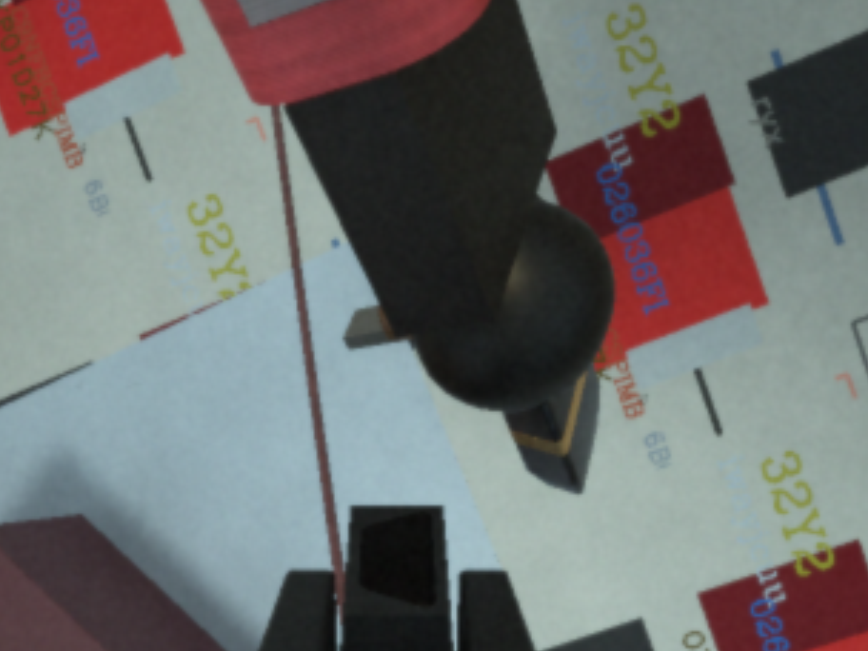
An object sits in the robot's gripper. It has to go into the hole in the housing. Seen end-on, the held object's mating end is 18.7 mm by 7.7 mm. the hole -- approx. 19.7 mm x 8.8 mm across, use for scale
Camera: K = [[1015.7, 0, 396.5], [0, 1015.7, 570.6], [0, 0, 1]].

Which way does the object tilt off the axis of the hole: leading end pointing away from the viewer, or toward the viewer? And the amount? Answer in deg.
13° away
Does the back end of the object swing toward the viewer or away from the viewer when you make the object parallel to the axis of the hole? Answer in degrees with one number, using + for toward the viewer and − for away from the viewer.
-13
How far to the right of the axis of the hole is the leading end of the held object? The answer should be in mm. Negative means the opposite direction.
20.6
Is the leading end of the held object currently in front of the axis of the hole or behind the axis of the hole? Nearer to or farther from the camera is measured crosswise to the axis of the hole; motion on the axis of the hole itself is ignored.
Behind
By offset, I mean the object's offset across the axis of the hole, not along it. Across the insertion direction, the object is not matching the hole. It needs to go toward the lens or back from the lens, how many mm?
Toward the lens, 20.2 mm.
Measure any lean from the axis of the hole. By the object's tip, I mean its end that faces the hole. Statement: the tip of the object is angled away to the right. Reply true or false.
true
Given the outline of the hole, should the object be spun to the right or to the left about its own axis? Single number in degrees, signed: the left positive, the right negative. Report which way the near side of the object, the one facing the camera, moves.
-19
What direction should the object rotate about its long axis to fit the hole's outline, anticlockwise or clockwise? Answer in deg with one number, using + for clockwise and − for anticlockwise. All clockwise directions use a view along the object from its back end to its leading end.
-19
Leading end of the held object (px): x=570, y=458
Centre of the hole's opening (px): x=396, y=556
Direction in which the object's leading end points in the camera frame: [0.39, 0.63, 0.67]
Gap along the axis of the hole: 3.1 mm
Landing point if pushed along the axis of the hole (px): x=567, y=478
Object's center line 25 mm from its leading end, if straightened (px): x=591, y=269
